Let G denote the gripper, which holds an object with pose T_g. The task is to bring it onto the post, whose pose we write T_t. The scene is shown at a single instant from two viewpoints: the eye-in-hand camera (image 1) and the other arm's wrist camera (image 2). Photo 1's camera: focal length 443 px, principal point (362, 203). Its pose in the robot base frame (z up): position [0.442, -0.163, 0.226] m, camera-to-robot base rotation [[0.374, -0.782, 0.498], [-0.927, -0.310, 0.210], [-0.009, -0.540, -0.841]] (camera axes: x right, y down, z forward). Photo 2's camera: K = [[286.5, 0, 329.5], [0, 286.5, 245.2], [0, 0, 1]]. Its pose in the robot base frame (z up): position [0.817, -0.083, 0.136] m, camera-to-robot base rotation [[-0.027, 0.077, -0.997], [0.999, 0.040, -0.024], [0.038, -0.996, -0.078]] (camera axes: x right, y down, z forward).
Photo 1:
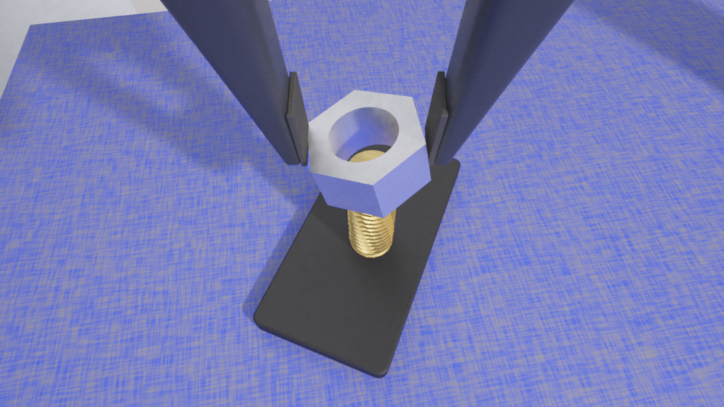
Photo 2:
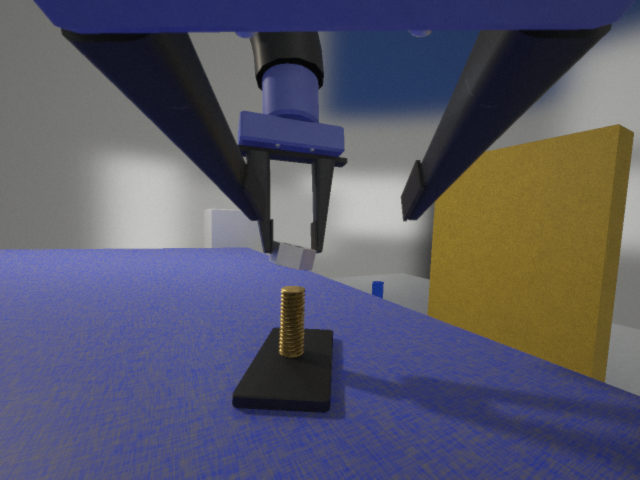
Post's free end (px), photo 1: (372, 169)
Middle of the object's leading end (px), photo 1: (374, 169)
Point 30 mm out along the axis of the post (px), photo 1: (373, 121)
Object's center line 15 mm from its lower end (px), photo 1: (366, 143)
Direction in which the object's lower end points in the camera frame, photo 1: [0.21, 0.54, 0.82]
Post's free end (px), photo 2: (293, 288)
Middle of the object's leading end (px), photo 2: (290, 265)
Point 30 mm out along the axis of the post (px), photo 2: (294, 257)
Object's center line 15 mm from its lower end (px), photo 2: (293, 250)
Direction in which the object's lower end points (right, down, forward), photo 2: [-0.23, 0.97, 0.02]
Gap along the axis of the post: 19.7 mm
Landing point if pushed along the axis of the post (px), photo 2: (289, 285)
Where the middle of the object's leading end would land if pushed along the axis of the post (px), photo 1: (373, 198)
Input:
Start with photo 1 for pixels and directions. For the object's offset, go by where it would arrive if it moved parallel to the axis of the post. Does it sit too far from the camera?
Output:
No.
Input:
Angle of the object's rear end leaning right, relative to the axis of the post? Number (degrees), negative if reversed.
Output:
-12
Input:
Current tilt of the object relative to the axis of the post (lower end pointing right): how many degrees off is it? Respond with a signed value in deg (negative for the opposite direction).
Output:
12
